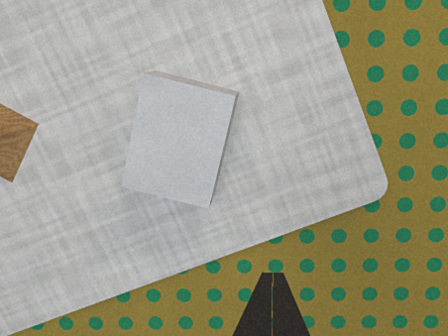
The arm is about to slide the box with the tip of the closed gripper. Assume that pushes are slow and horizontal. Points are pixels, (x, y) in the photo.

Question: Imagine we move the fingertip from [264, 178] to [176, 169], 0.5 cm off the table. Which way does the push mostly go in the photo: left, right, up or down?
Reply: left

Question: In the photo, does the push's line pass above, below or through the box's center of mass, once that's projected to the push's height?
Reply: Below it

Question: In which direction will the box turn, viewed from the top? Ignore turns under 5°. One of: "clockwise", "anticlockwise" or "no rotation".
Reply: clockwise
